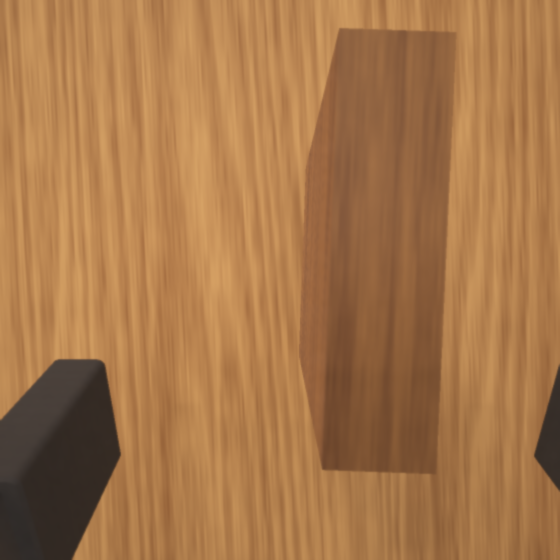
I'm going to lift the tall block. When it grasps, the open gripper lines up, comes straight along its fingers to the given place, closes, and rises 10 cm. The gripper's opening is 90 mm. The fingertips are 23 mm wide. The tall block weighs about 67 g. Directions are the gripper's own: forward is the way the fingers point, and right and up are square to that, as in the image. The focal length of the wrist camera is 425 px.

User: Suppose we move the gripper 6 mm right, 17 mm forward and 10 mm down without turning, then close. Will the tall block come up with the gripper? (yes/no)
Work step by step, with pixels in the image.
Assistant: Open fingertips: (166, 398) and (518, 398)
Their height above the table: 48 mm
Way in: clear.
The fingers overlap it by 29 mm from their tips.
Width at the pads: 17 mm
Once gripped, the pads press on it head-on.
Weight: about 67 g
Center of mass: (345, 260)
The pads can hold that.
Answer: yes

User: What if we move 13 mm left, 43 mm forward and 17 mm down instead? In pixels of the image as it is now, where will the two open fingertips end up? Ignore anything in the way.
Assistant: (129, 366) and (412, 366)

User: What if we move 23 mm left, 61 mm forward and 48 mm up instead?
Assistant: (89, 150) and (387, 150)
